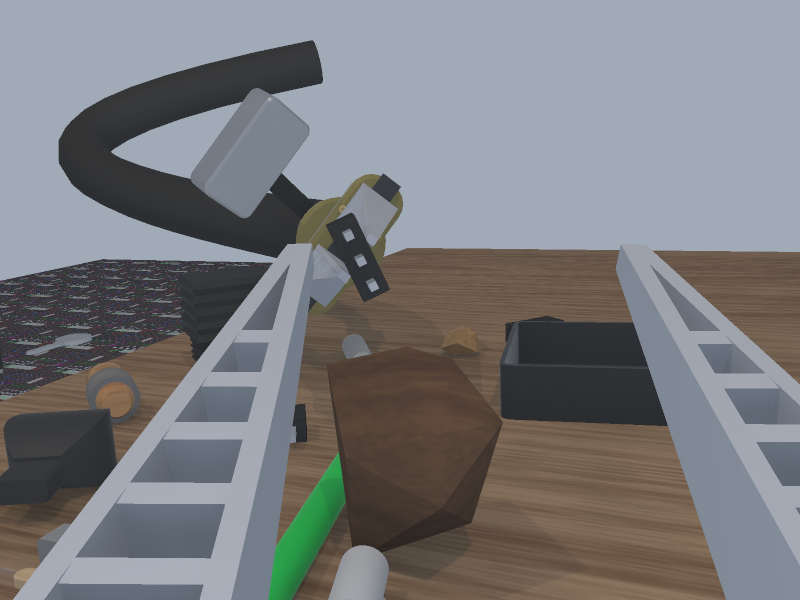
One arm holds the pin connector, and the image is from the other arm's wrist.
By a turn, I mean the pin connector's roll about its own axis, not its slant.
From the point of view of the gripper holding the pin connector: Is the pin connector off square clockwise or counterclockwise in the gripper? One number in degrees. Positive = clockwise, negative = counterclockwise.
-28
